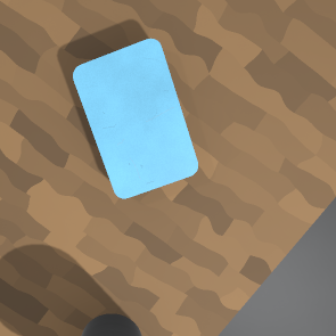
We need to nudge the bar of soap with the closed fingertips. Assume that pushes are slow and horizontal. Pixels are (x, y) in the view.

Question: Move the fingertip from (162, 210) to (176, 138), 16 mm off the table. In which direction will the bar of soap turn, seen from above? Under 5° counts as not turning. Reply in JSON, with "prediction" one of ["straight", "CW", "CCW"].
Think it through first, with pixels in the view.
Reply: In the view, it goes mostly up.
The center of mass is at (136, 121).
The push's line passes right of the center of mass.
Pushing up, right of the center of mass, turns it counterclockwise.
Answer: {"prediction": "CCW"}
